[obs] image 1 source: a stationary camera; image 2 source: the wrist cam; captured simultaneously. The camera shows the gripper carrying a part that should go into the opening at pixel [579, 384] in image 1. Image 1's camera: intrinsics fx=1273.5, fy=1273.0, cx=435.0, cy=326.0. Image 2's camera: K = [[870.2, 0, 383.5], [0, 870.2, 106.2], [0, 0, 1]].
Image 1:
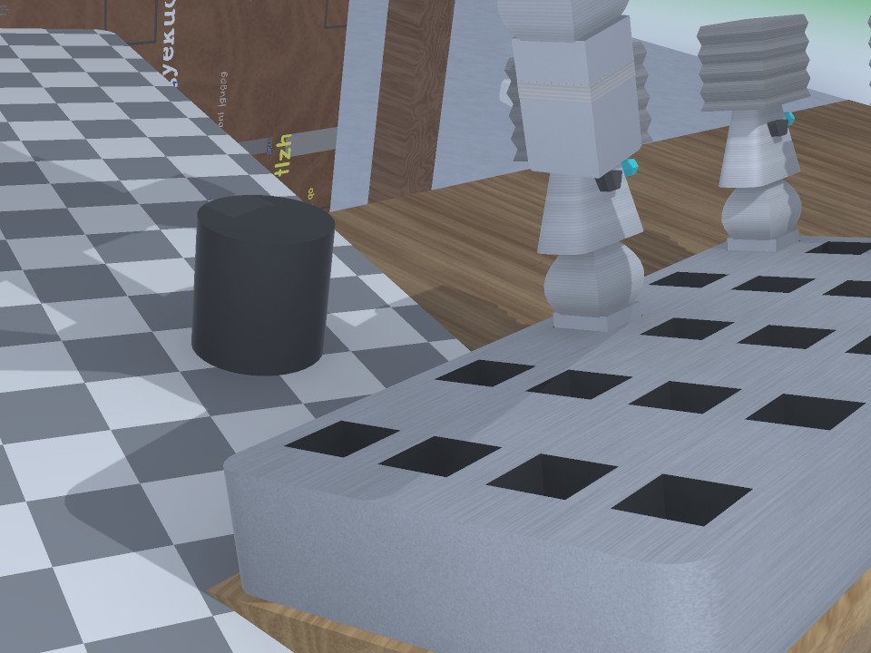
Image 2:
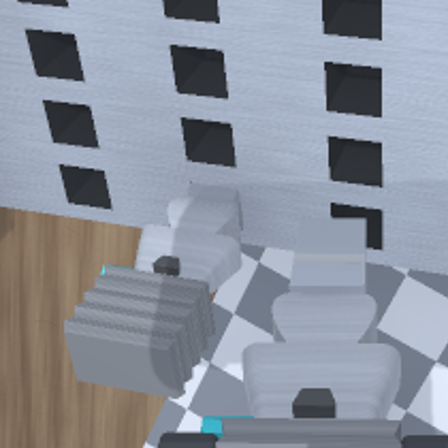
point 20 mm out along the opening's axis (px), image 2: (334, 212)
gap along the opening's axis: 40.3 mm
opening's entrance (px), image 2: (355, 161)
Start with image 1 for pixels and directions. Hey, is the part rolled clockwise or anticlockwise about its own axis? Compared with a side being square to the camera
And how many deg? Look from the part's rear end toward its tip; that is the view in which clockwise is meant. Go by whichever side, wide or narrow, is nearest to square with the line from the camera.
34° clockwise
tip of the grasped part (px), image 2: (333, 244)
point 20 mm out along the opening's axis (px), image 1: (569, 273)
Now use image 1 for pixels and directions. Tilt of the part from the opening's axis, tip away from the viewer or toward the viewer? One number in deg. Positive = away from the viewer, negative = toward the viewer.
+13
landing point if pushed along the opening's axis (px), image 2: (378, 134)
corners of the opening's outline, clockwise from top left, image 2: (327, 135), (382, 142), (382, 187), (329, 180)
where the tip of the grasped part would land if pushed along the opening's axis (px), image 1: (605, 399)
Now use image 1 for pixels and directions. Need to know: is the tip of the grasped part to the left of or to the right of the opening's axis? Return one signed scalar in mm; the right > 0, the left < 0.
+4.2
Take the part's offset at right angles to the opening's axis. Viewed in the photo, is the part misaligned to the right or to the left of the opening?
Right
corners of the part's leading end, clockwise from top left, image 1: (532, 170), (573, 143), (639, 149), (599, 178)
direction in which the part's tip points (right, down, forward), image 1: [0.16, 0.88, 0.45]
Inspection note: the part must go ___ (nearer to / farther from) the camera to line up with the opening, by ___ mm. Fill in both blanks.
Farther from, 10.0 mm
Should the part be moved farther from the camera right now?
Yes
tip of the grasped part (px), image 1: (585, 160)
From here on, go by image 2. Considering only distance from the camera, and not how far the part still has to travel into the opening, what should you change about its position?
Move it farther from the camera
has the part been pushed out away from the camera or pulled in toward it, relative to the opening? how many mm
pulled in toward the camera, 10.5 mm
